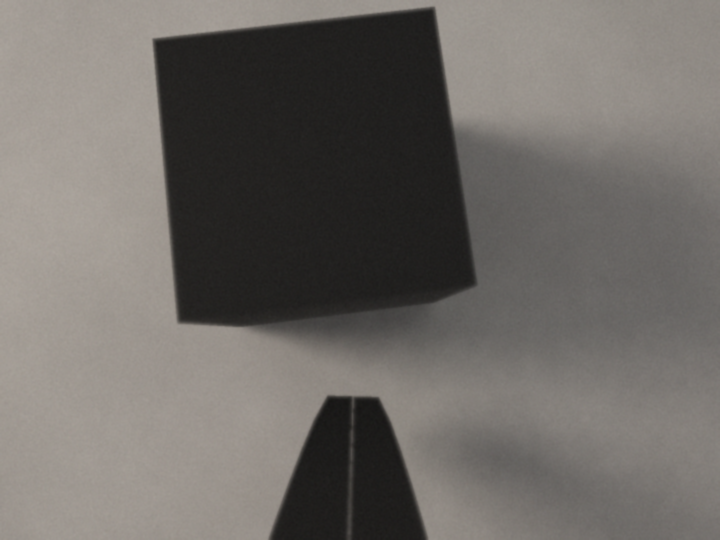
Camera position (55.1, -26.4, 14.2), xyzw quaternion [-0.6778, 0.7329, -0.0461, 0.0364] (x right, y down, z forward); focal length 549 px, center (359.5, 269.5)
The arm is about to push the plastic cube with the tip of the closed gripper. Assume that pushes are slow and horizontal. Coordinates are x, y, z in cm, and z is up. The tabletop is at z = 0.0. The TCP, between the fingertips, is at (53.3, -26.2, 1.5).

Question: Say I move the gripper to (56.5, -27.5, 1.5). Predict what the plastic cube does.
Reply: It slides, and turns counterclockwise by about 15° (seen from above).

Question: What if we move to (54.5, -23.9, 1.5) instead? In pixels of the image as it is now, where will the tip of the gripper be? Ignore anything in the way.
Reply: (247, 371)
